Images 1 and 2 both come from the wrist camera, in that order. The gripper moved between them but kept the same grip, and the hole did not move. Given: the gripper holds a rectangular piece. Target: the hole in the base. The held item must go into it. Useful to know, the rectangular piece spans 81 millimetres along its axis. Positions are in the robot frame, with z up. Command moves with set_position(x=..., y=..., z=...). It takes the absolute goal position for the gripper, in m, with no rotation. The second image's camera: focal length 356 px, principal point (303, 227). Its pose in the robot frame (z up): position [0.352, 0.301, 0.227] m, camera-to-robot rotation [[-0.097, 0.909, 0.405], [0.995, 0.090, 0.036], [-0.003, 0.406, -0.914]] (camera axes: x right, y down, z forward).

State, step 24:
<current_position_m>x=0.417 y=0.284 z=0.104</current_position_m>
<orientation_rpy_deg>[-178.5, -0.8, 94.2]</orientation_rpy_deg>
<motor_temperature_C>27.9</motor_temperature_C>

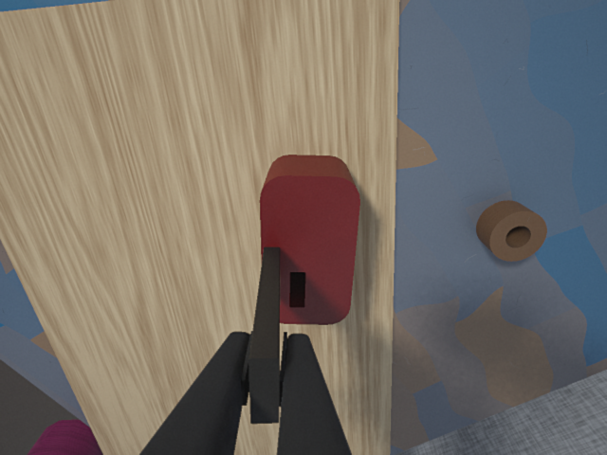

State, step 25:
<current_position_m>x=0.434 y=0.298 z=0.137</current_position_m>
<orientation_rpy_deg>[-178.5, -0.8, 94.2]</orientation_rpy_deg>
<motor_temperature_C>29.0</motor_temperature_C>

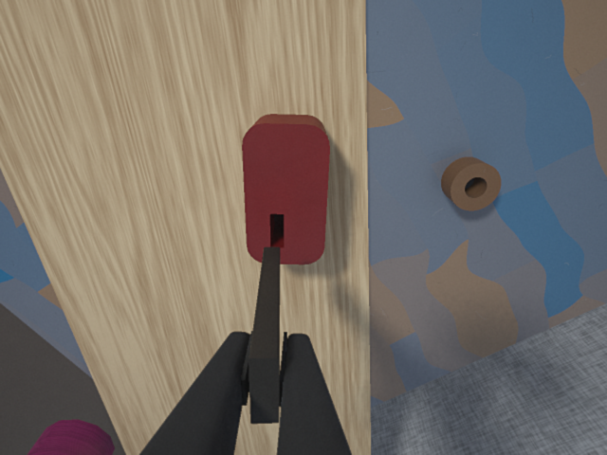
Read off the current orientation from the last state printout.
[-178.5, -0.8, 94.2]
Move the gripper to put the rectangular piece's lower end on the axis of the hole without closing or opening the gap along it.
set_position(x=0.431, y=0.298, z=0.137)
